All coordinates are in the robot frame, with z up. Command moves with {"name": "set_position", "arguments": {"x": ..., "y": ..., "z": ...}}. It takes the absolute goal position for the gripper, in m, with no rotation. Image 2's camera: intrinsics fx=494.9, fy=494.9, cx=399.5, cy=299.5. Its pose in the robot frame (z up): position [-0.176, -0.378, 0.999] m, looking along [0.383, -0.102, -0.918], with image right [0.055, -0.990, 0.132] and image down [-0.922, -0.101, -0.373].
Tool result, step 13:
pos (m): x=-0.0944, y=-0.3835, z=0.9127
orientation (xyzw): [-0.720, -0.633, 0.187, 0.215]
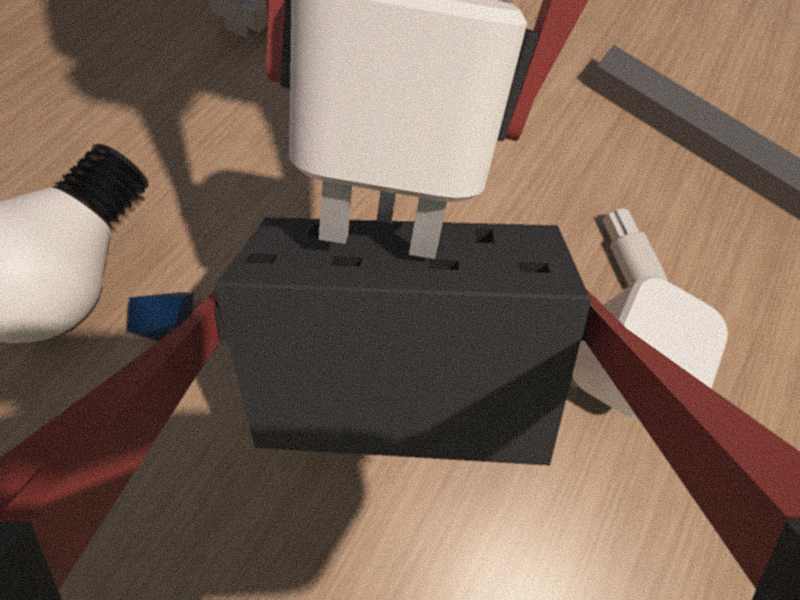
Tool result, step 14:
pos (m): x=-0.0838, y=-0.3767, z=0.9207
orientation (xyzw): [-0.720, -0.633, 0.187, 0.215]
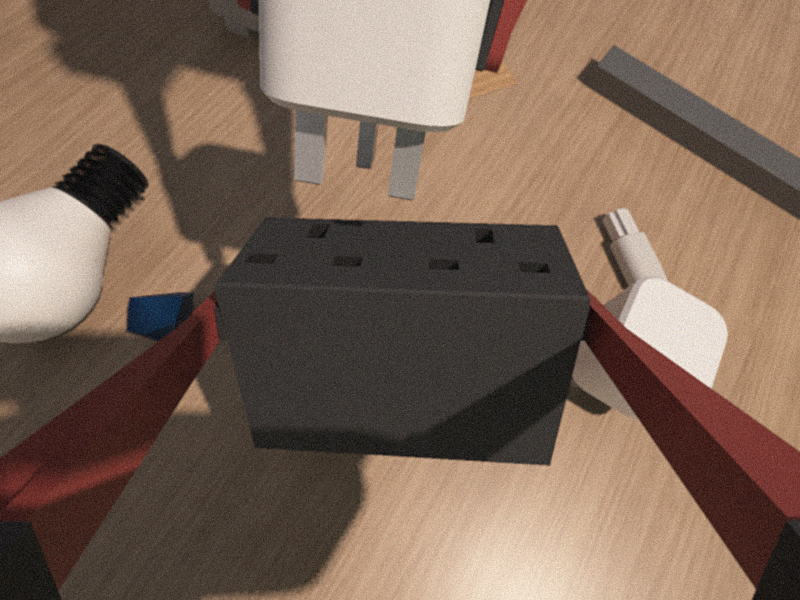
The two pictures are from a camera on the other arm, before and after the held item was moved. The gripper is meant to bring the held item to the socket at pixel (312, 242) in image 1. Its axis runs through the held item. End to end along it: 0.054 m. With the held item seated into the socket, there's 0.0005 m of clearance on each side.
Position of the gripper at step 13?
x=-0.0944, y=-0.3835, z=0.9127
